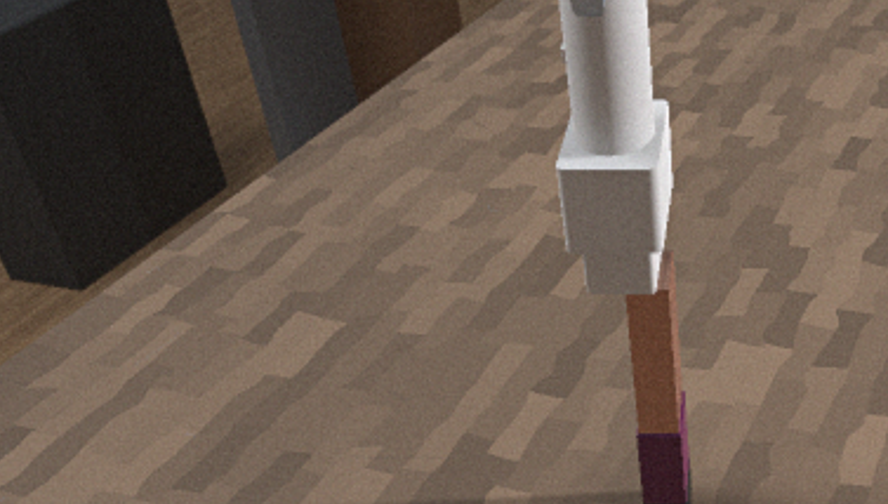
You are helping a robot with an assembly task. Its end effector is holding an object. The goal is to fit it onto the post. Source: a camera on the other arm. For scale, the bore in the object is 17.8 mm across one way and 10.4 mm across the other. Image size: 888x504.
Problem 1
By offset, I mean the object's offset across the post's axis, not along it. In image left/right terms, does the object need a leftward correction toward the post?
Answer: No
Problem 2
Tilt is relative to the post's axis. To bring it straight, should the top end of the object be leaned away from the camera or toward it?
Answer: Lean it 2 degrees away from the camera.
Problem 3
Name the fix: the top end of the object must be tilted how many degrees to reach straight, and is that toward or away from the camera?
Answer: 2 degrees away from the camera
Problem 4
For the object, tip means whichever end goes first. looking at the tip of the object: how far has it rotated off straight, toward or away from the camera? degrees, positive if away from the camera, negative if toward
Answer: +2°
